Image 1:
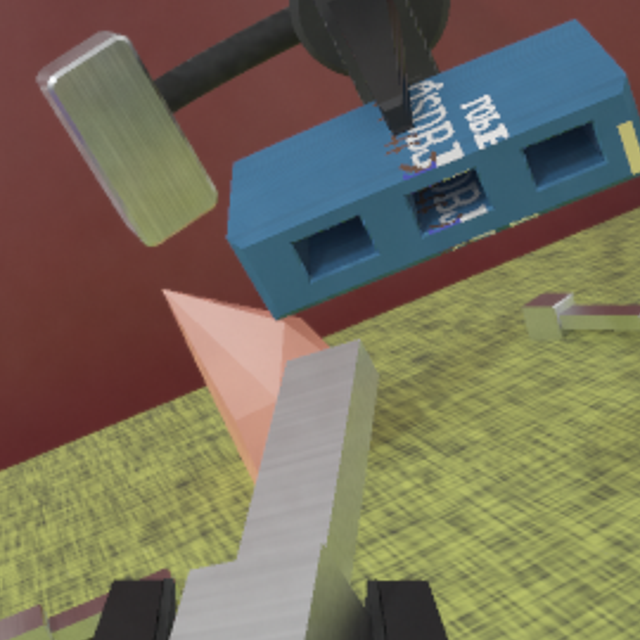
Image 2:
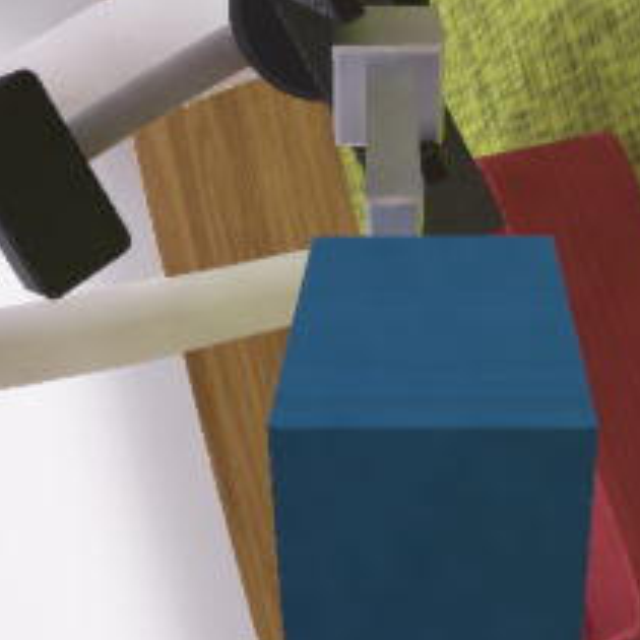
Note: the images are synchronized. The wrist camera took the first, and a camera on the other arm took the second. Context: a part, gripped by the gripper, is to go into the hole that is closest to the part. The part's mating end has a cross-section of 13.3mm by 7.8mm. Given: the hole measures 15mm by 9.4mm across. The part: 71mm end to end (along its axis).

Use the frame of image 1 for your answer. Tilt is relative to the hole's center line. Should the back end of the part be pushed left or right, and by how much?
Right, 9°
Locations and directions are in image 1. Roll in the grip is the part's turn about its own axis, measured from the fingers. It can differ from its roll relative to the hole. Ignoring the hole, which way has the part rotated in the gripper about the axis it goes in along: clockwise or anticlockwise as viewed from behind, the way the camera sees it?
anticlockwise
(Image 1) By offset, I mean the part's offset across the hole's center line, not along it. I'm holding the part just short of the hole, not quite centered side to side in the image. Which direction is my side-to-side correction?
Rightward.
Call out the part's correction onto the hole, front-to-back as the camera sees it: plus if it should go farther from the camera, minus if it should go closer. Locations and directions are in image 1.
+4 mm
